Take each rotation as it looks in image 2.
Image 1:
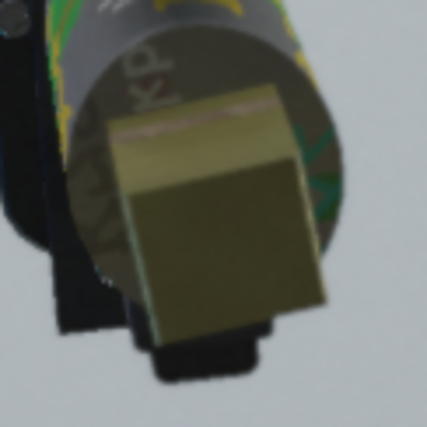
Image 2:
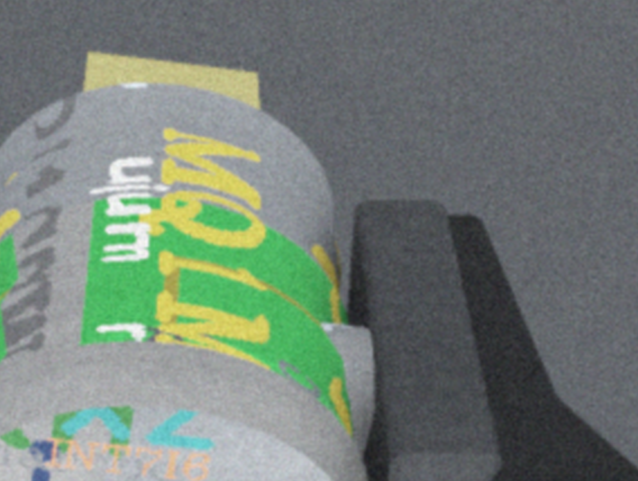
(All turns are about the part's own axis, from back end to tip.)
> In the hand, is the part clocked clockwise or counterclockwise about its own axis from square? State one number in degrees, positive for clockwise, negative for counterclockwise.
8
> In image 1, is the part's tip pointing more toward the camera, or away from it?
toward
